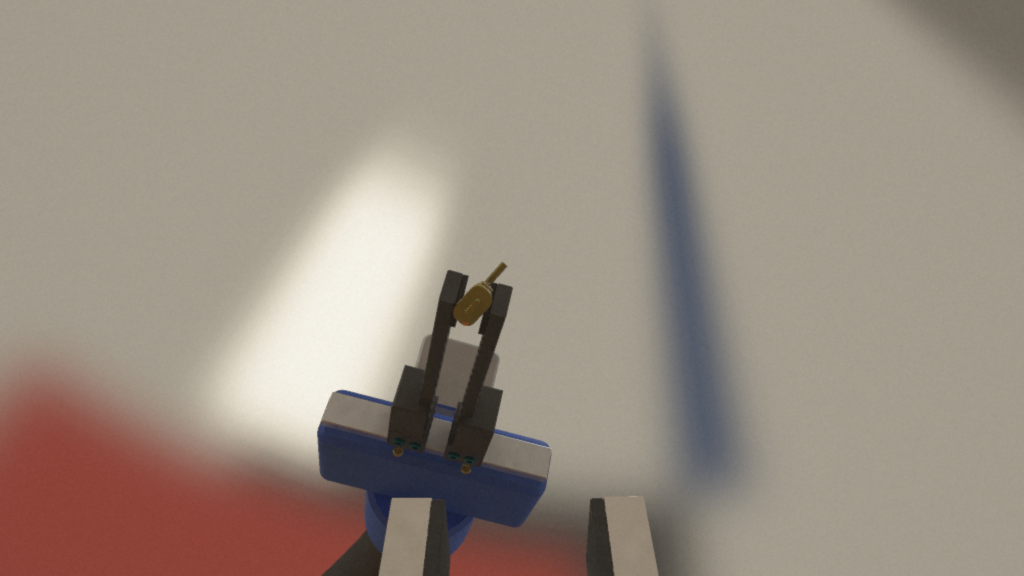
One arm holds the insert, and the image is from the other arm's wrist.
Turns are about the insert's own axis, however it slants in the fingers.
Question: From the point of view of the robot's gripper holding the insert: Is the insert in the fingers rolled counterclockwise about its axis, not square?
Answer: yes
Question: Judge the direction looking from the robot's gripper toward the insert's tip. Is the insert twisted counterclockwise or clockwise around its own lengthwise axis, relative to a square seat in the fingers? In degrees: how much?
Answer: counterclockwise, 26.8°
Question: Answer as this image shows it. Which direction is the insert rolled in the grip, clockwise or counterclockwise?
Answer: clockwise
